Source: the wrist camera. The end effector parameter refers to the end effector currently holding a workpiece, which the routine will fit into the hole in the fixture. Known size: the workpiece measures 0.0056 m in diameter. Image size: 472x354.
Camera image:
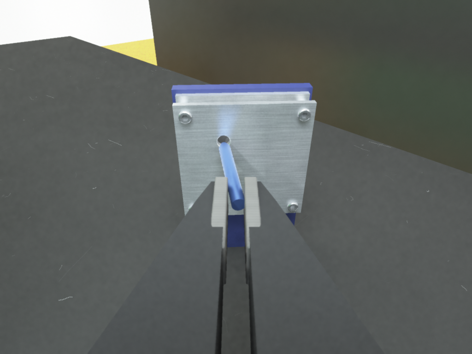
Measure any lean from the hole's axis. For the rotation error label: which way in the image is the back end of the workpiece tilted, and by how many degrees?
Right, 6°
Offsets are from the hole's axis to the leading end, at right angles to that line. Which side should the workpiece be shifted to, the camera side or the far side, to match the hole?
The camera side, 0.9 mm.
